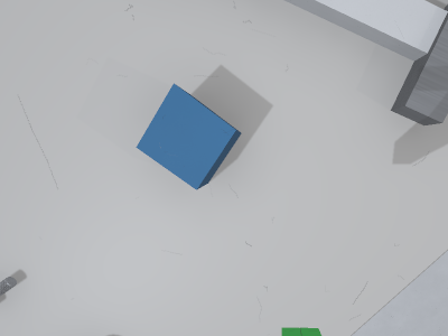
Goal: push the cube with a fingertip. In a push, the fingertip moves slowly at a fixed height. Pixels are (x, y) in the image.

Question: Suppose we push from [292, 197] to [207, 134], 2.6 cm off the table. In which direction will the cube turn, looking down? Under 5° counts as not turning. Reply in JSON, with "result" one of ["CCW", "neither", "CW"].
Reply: {"result": "CCW"}

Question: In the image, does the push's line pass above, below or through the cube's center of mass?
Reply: Above it

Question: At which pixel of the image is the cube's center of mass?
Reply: [193, 139]

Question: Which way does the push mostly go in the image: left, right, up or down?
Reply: left
